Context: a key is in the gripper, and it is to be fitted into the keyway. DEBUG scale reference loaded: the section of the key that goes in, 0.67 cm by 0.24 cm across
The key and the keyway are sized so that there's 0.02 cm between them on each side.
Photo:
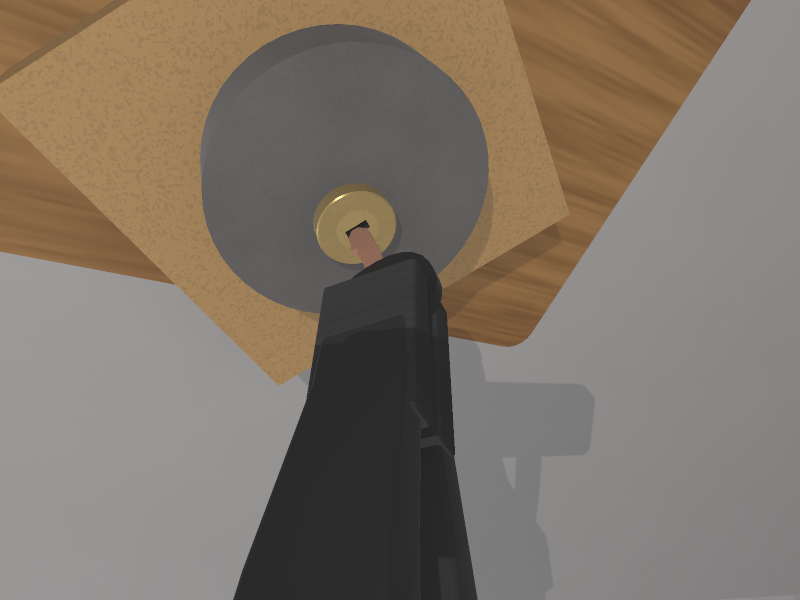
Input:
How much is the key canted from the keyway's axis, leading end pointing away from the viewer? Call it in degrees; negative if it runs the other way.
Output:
0

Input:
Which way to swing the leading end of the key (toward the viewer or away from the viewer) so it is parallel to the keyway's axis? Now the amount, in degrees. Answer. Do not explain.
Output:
0 degrees

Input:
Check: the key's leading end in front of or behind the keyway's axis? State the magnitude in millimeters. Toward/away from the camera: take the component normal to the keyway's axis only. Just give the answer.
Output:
4 mm in front

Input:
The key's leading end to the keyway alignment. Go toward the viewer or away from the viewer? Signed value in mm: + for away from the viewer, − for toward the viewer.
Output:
4

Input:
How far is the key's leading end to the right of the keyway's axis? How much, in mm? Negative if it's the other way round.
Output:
-1

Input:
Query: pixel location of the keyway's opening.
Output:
(357, 229)

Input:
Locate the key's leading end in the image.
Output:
(356, 232)

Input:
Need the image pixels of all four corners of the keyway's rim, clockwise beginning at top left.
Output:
(344, 232), (365, 219), (370, 226), (349, 239)

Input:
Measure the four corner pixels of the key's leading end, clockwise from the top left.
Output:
(351, 231), (357, 227), (361, 233), (355, 237)

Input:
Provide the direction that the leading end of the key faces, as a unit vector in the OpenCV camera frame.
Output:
[-0.29, -0.57, 0.77]

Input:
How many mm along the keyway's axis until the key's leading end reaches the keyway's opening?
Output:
8 mm

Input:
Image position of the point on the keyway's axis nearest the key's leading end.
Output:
(363, 242)

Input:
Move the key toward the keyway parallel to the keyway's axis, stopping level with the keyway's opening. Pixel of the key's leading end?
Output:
(350, 219)

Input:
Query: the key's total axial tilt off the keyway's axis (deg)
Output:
0
